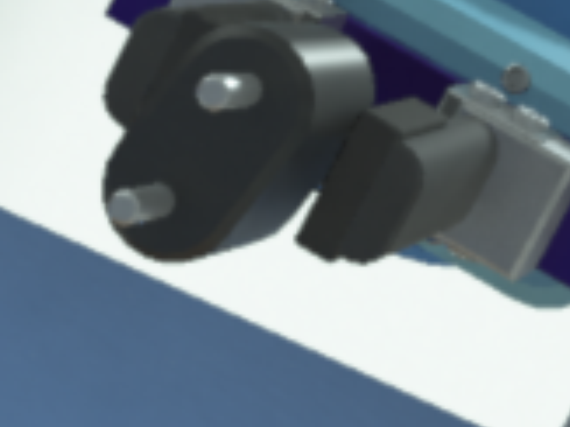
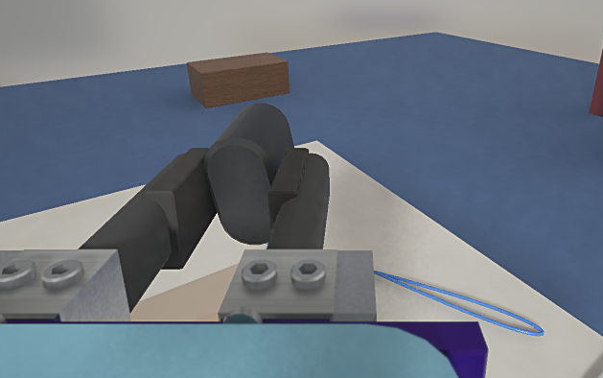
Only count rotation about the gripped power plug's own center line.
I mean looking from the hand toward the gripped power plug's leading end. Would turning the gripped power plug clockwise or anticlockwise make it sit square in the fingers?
Clockwise
